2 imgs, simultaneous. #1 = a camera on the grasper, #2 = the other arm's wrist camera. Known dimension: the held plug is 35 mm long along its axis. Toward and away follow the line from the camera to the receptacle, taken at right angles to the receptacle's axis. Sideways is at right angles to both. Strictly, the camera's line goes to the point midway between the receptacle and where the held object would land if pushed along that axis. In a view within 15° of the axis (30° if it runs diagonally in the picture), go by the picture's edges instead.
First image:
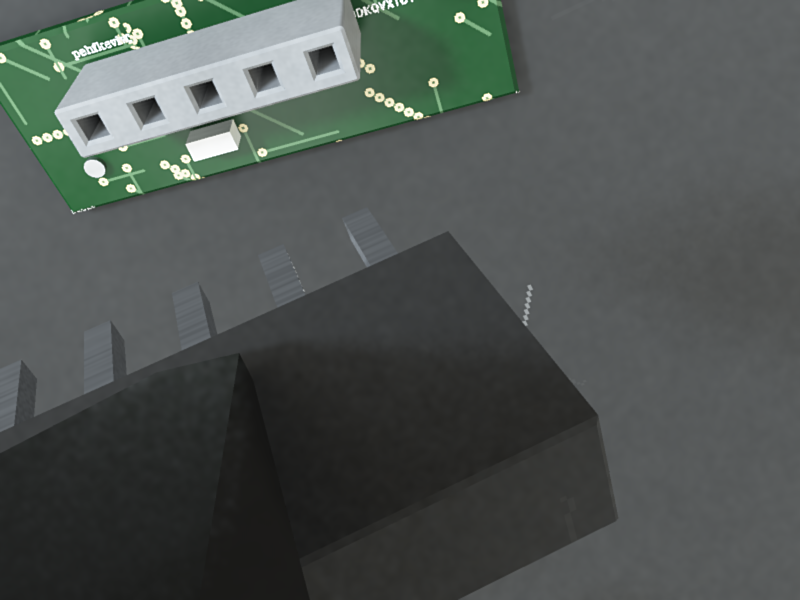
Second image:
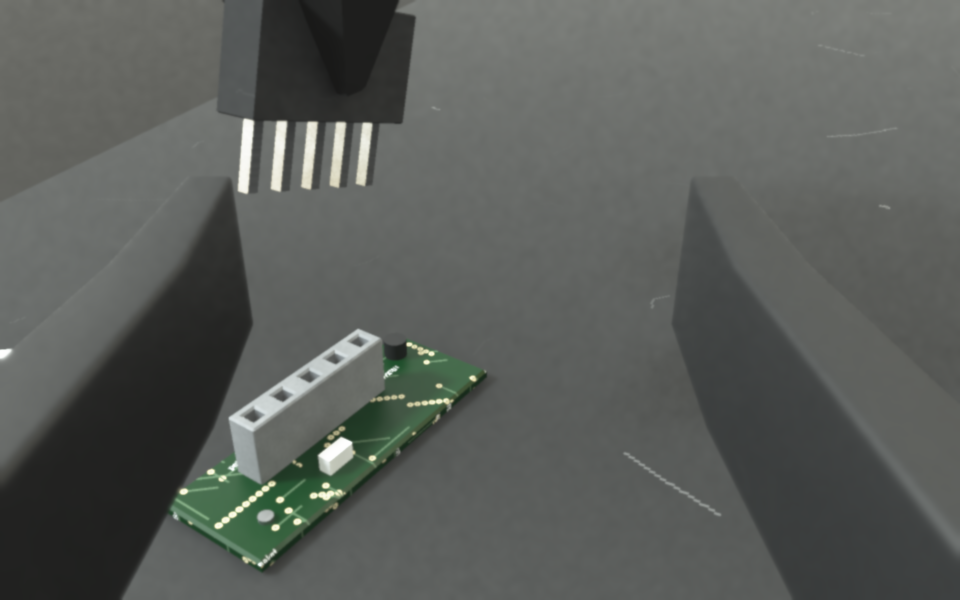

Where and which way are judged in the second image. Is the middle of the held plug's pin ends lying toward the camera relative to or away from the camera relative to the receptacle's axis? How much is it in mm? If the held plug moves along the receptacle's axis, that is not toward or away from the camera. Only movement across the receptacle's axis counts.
Away, 3.5 mm
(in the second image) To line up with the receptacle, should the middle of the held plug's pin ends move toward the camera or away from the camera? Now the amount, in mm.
Toward, 3.5 mm
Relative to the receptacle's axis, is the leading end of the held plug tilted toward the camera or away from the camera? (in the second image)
Toward
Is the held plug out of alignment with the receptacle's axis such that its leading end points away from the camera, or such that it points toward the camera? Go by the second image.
Toward
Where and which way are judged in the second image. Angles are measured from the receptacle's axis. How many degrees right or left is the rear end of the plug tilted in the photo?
12° right.
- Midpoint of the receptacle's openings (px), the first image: [205, 96]
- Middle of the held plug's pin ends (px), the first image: [191, 297]
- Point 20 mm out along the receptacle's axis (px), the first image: [176, 179]
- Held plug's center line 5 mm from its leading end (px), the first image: [197, 329]
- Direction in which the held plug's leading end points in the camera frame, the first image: [-0.31, -0.51, 0.80]
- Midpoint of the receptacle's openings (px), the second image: [309, 374]
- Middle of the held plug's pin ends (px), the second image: [310, 188]
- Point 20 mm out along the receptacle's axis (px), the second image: [300, 294]
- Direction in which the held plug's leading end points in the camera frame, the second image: [-0.15, 0.95, 0.26]
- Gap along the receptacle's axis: 41.4 mm
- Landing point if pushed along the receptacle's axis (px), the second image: [328, 363]
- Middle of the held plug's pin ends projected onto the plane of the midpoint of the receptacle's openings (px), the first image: [246, 87]
